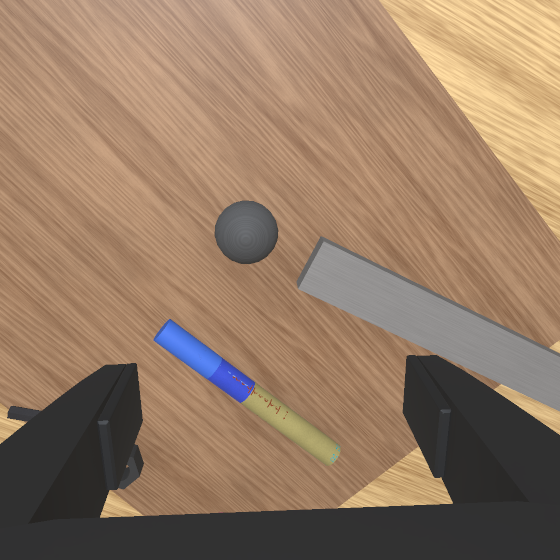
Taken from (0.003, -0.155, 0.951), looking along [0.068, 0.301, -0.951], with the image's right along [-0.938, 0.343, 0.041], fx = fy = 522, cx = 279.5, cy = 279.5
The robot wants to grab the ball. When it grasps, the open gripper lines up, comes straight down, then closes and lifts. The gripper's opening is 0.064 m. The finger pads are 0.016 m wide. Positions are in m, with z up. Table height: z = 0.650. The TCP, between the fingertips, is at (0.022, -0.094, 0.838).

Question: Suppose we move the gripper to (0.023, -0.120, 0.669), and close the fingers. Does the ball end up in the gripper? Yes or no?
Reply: No

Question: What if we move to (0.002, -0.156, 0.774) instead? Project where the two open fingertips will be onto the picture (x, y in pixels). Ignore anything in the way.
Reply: (159, 108) and (359, 106)

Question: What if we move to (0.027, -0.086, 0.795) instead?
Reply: (165, 350) and (361, 345)

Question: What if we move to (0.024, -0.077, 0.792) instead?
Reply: (186, 366) and (376, 360)

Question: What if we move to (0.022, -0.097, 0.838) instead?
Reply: (135, 383) and (401, 375)

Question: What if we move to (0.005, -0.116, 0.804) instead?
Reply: (186, 250) and (407, 245)

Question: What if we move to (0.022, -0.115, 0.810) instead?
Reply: (130, 282) and (358, 276)
